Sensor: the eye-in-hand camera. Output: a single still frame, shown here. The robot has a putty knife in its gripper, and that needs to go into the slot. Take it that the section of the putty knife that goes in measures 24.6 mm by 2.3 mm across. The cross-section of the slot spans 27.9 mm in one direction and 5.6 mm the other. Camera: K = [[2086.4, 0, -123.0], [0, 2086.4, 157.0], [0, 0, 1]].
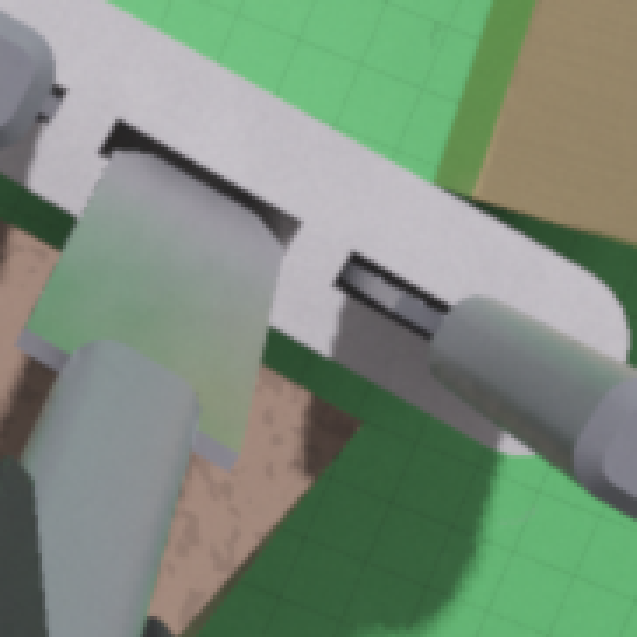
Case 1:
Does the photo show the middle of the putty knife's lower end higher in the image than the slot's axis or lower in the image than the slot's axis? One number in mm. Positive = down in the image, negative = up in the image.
-0.1

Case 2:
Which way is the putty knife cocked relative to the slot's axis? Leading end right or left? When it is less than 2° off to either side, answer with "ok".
Right

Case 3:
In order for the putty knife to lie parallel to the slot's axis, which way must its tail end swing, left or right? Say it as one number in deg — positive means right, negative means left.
13

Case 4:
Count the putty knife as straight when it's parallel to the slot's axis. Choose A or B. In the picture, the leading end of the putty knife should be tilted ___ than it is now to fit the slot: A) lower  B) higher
A

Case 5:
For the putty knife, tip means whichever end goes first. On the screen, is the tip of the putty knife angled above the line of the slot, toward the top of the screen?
Yes

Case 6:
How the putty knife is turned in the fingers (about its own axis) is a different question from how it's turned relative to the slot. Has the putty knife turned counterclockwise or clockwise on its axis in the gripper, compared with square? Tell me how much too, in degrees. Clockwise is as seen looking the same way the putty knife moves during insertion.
19° counterclockwise
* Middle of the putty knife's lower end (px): (201, 187)
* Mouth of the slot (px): (200, 187)
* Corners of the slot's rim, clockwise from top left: (117, 116), (304, 221), (282, 258), (96, 154)
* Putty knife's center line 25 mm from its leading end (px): (178, 252)
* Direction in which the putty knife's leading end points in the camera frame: [0.25, -0.29, 0.92]
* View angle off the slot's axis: 8°
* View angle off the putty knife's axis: 19°
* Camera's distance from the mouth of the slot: 27.5 cm

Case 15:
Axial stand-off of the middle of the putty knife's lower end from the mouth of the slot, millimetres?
Unclear when looking along the axis: probably 0 to 23 mm. A side view would settle it.
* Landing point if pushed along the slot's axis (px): (200, 187)
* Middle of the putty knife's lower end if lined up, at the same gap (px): (201, 188)
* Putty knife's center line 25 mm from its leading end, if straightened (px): (227, 204)
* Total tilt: 19°
